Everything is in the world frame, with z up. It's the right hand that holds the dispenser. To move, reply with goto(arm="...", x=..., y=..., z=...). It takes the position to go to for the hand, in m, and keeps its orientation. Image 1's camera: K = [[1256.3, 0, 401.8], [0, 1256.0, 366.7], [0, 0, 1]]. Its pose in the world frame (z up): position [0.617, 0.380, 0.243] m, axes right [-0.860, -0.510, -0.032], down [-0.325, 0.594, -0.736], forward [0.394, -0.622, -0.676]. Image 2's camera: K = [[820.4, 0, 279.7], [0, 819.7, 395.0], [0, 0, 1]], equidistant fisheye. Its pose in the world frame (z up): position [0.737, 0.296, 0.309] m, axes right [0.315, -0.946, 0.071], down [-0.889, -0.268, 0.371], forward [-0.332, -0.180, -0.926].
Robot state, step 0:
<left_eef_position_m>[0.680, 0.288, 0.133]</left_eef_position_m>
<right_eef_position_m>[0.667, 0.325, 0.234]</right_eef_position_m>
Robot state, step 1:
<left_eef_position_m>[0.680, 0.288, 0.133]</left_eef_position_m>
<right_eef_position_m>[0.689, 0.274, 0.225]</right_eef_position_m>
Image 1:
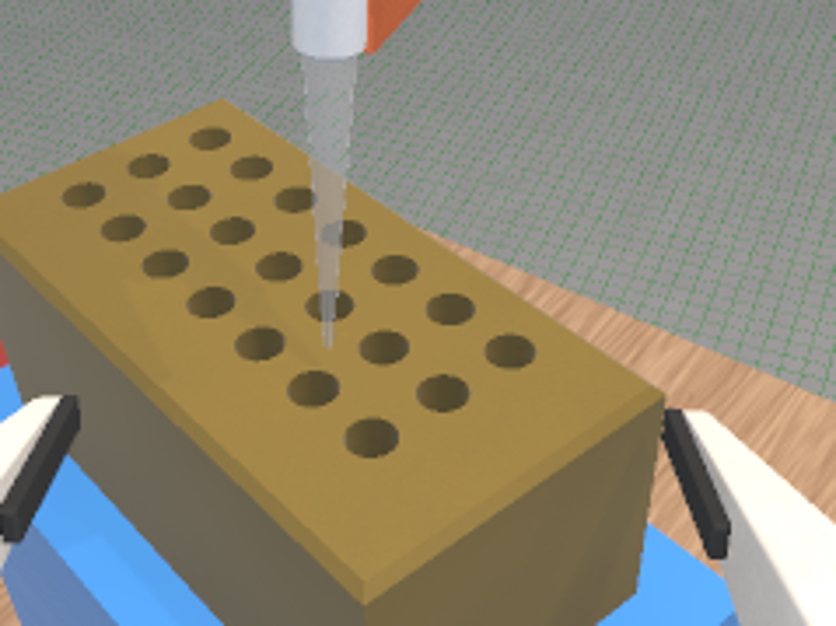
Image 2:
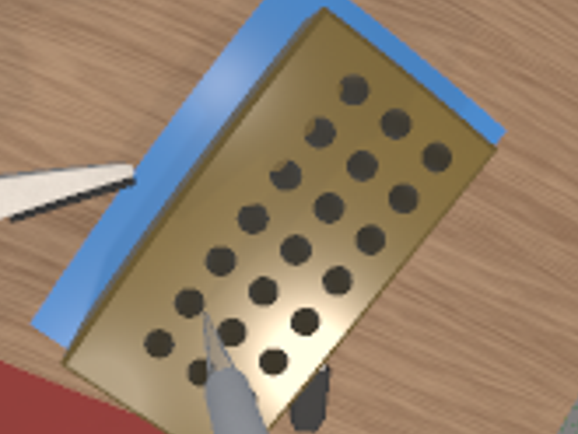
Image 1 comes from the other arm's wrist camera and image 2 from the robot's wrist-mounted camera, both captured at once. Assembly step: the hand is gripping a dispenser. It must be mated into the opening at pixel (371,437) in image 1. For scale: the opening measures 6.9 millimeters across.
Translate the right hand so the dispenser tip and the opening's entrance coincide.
goto(arm="right", x=0.678, y=0.282, z=0.220)

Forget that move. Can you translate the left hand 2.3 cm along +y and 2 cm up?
goto(arm="left", x=0.680, y=0.311, z=0.153)

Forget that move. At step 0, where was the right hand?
[0.667, 0.325, 0.234]
